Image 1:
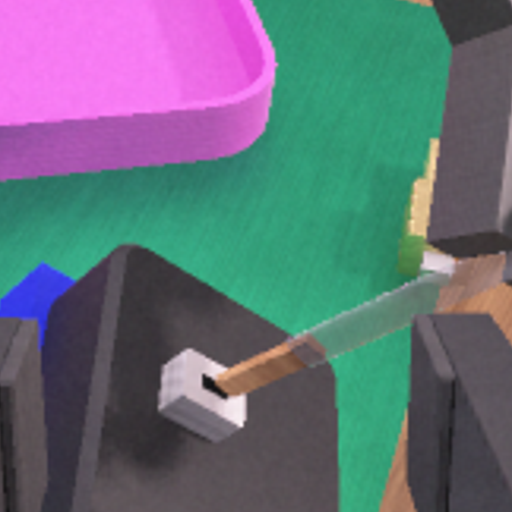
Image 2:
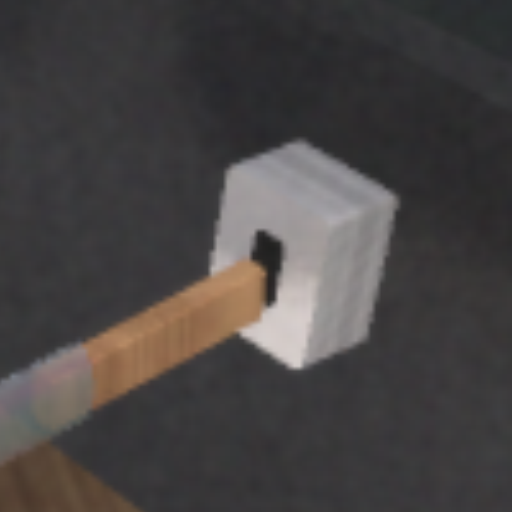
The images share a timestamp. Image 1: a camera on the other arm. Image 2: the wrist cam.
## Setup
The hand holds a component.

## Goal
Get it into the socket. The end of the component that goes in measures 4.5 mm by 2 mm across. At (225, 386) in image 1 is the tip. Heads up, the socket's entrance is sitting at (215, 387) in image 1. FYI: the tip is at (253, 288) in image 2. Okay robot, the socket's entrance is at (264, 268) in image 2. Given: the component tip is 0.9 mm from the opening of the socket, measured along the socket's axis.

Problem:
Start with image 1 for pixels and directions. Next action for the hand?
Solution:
Swing the component's rear end 8 degrees up in the image and 4 degrees closer to the camera, pivoting on its tip. Move the component 0.8 mm up in the image and 0.9 mm closer to the camera. Then slide it straight in.
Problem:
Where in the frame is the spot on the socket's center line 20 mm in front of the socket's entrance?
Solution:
(306, 324)
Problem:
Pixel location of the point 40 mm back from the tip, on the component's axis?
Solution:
(452, 284)
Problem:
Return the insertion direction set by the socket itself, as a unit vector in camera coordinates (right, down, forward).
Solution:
[-0.65, 0.52, 0.56]
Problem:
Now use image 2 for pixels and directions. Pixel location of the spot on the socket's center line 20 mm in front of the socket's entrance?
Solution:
(30, 365)
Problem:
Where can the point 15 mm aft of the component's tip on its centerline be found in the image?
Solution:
(72, 385)
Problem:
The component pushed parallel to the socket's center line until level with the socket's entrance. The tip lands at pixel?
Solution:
(264, 284)
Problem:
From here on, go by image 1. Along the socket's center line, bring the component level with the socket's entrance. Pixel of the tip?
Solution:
(221, 389)
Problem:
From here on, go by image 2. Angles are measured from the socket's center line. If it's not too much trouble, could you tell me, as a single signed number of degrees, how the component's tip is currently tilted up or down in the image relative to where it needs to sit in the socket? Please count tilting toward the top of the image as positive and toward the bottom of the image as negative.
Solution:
+5°
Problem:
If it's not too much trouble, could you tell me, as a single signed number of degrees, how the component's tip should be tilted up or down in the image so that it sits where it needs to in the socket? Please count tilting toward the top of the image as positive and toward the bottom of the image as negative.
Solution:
-5°
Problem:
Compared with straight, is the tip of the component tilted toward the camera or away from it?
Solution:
The tip is tilted 8° toward the camera.
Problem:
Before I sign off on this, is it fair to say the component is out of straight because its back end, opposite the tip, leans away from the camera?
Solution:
Yes
